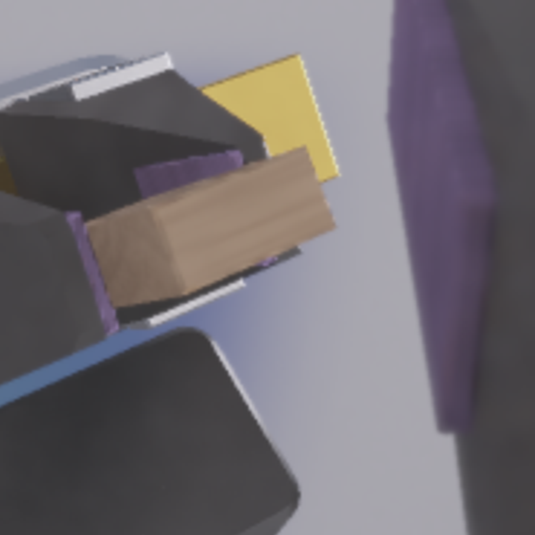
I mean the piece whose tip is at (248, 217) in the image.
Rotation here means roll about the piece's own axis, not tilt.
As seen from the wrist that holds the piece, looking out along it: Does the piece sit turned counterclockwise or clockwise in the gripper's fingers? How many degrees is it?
0°
